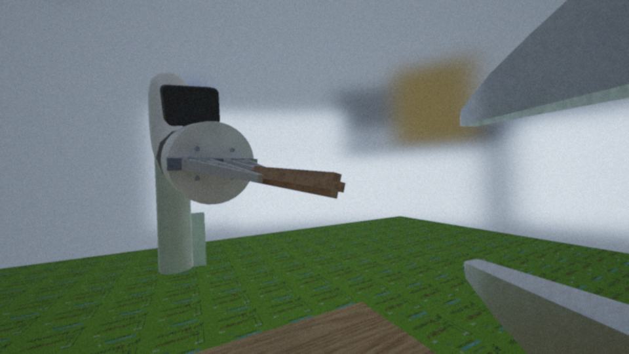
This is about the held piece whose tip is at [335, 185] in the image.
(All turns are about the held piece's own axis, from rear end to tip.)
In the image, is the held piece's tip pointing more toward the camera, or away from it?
Toward
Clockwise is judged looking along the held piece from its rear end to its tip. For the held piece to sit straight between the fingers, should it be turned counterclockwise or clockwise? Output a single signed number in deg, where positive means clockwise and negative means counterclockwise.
13
